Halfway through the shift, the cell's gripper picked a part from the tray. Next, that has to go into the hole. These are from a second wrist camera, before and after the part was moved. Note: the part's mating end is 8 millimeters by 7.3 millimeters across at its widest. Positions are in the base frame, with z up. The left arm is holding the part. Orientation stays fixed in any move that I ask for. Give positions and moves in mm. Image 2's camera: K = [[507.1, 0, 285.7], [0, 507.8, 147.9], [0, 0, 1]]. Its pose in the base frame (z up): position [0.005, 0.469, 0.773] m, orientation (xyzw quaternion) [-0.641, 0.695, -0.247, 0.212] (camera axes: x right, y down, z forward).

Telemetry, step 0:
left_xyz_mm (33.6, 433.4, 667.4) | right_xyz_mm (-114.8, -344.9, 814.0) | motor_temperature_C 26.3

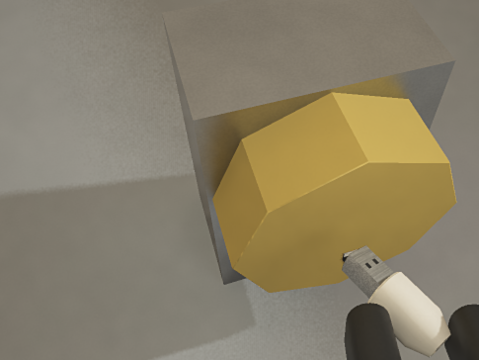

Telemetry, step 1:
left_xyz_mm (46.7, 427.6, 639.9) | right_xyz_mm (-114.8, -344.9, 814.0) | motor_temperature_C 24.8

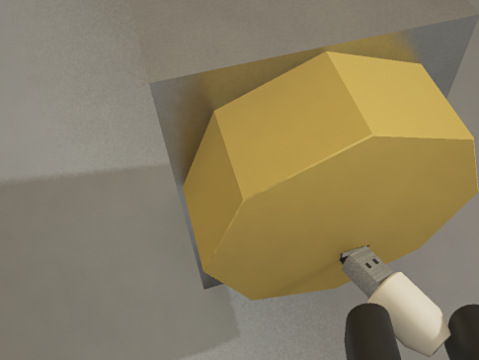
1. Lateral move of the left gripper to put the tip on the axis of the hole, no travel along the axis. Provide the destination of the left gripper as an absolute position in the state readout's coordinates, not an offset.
(47.1, 426.0, 636.7)

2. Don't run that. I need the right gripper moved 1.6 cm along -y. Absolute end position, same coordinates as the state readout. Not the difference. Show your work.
Now at (-114.8, -344.9, 814.0)
Move by (0.0, -16.0, 0.0)
x: -114.8 + 0.0 = -114.8
y: -344.9 - 16.0 = -360.9
z: 814.0 + 0.0 = 814.0
=> (-114.8, -360.9, 814.0)

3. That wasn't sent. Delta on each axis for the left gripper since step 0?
(13.1, -5.8, -27.5)
